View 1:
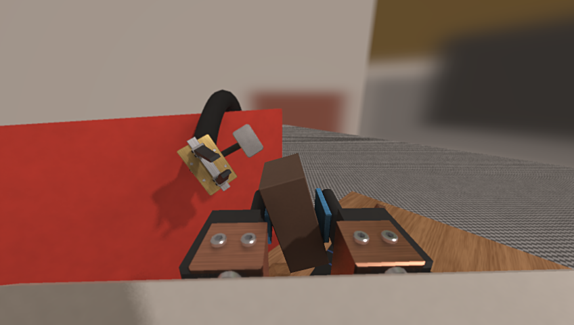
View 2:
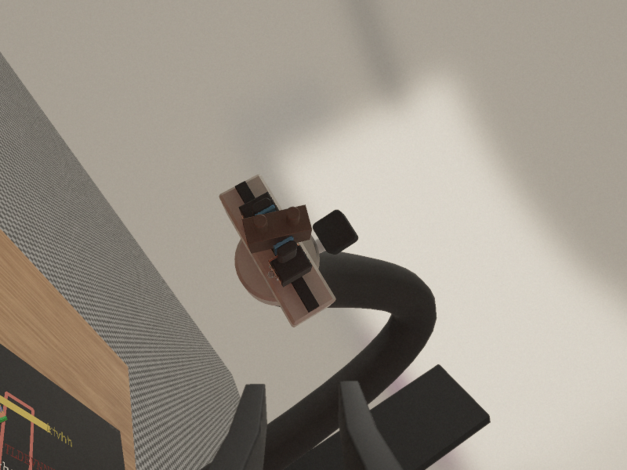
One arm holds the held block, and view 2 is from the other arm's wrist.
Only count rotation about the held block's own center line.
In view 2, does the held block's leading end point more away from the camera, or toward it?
toward

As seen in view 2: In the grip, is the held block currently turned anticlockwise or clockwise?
clockwise

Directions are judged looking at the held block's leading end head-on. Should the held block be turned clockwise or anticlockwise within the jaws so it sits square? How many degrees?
anticlockwise, 16 deg

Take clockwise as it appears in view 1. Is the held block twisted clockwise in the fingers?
no
